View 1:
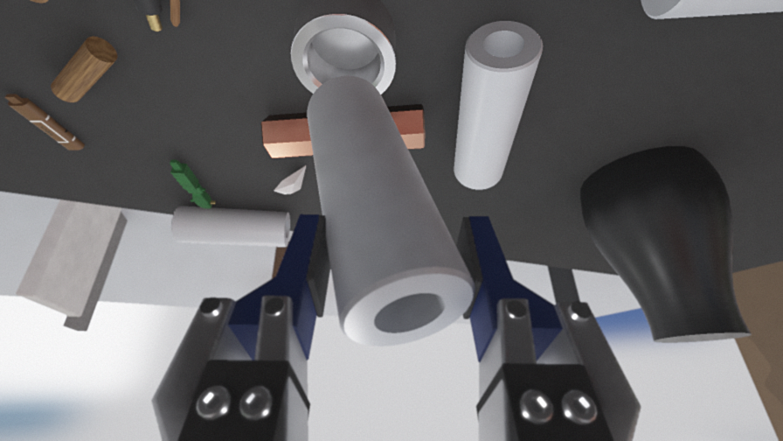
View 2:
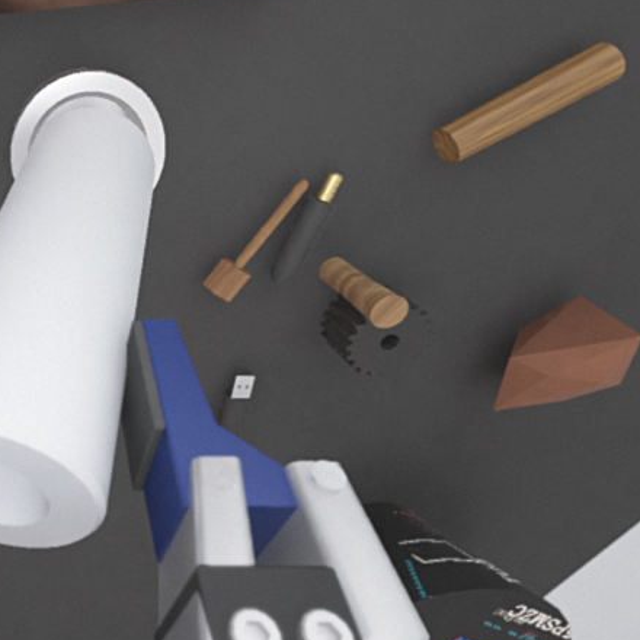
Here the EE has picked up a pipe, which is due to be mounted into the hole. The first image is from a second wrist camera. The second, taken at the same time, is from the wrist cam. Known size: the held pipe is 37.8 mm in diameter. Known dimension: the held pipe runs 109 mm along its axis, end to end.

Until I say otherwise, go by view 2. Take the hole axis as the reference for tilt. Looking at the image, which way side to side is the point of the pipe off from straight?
Right

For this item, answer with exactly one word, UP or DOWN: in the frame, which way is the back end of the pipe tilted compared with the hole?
DOWN

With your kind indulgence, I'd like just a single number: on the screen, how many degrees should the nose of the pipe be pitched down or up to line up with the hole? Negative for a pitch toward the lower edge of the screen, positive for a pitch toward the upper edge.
-17°

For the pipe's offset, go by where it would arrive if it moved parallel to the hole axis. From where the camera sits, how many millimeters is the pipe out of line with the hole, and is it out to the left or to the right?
3 mm, to the left

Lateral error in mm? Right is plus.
-3 mm

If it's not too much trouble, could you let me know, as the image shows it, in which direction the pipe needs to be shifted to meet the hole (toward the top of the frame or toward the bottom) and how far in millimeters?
Toward the bottom of the frame, 2 mm
